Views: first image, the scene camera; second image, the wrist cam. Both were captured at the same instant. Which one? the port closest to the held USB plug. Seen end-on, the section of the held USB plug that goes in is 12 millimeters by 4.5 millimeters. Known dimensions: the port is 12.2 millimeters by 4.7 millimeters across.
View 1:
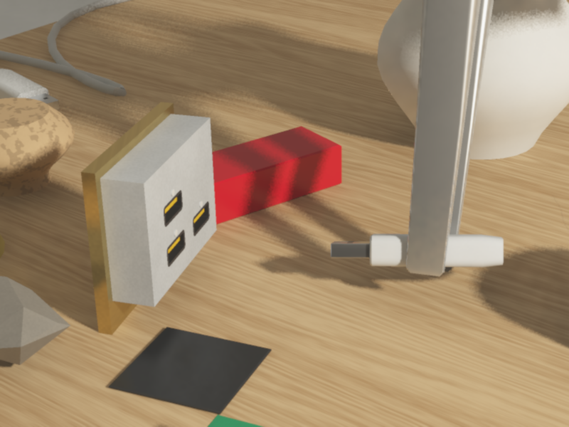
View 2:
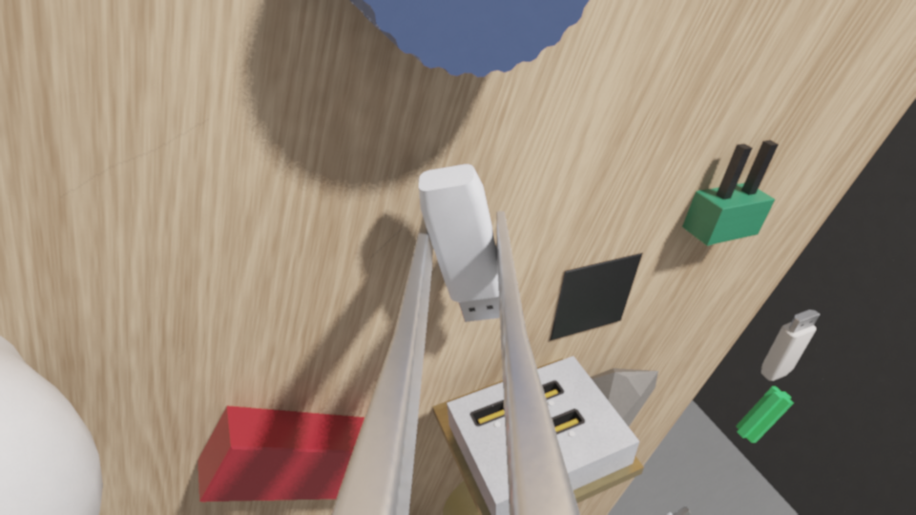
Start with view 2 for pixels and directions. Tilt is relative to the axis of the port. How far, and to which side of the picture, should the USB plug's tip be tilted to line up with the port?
9.3° to the left

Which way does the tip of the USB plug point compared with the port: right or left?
Right

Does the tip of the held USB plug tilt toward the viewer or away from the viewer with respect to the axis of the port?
away

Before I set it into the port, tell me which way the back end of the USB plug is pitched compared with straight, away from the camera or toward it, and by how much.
Toward the camera by 5.9°

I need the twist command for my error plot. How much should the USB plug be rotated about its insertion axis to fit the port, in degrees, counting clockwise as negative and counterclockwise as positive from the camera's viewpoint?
24.1°

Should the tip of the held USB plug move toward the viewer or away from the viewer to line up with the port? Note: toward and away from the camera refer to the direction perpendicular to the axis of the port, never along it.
toward

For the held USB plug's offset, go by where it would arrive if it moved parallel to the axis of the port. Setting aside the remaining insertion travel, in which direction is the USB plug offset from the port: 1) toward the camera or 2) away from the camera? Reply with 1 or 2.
2

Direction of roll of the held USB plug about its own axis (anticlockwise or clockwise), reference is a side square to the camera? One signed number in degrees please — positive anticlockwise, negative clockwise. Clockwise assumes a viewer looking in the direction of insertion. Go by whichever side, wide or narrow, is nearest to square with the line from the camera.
-10.7
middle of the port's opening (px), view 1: [201, 218]
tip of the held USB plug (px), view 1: [332, 249]
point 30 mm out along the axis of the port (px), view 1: [291, 229]
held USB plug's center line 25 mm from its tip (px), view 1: [413, 250]
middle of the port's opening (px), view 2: [490, 413]
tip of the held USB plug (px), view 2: [484, 314]
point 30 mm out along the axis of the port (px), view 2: [490, 355]
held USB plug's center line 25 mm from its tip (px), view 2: [468, 256]
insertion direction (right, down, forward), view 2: [0.05, 0.77, 0.64]
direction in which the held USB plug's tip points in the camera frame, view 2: [0.21, 0.69, 0.69]
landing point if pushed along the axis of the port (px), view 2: [485, 401]
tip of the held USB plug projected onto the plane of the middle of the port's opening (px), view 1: [201, 233]
